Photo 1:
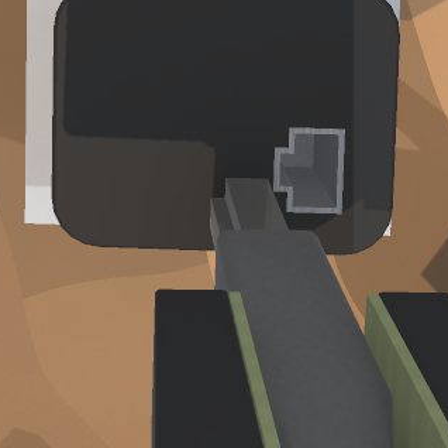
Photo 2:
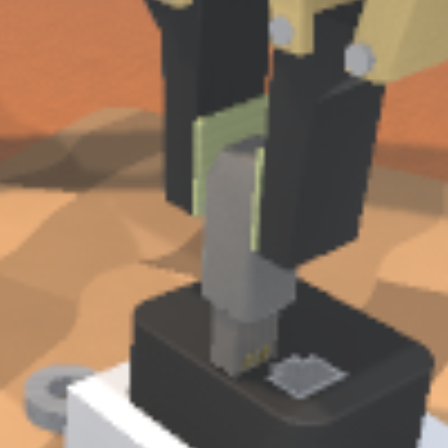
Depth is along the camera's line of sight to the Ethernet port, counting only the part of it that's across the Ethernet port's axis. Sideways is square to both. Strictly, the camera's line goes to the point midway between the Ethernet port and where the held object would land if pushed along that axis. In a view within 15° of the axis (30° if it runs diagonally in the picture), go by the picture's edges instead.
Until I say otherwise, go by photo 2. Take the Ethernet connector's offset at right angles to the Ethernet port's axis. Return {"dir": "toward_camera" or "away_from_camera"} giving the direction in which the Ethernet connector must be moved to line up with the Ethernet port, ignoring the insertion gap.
{"dir": "toward_camera"}

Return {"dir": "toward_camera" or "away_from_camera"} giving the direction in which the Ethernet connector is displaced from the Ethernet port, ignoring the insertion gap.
{"dir": "away_from_camera"}

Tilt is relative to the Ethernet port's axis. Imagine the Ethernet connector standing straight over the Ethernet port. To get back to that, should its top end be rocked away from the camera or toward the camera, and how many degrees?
Away from the camera, 5 degrees.

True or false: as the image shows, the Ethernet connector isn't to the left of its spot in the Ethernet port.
False
